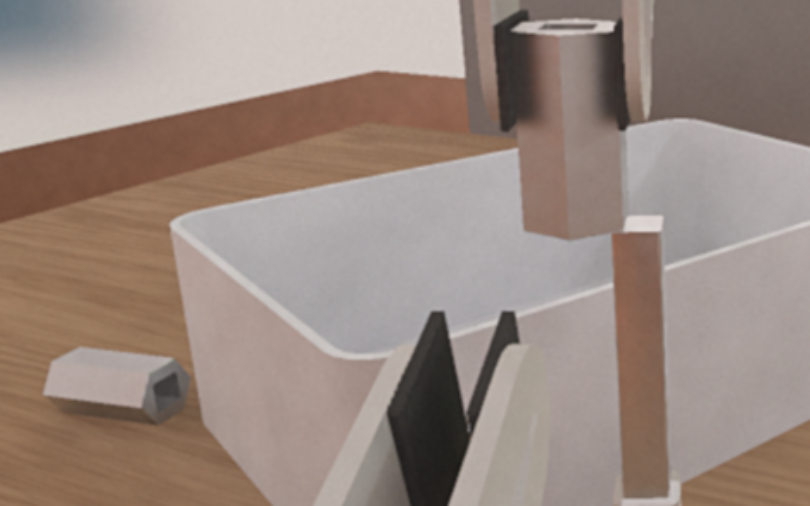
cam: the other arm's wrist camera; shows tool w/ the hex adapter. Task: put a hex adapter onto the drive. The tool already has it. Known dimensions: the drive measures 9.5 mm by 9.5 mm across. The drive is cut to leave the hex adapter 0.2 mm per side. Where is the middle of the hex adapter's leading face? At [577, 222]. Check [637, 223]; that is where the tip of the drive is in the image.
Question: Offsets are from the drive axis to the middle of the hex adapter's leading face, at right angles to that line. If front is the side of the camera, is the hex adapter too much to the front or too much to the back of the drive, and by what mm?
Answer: Too much to the front, 2.1 mm.

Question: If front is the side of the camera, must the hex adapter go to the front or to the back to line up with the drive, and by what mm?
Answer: To the back, 2.1 mm.

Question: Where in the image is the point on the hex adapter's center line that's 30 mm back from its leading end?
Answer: [570, 66]

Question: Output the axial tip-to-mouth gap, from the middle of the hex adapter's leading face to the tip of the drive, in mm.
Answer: 1.5 mm

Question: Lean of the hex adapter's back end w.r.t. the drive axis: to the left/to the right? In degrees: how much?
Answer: 0°

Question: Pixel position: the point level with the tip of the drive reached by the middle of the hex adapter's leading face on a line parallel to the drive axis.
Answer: [578, 230]

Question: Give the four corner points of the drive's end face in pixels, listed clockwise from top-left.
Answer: [614, 216], [663, 215], [660, 231], [610, 232]

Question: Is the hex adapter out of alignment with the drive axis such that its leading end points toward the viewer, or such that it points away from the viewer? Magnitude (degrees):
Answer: 0°
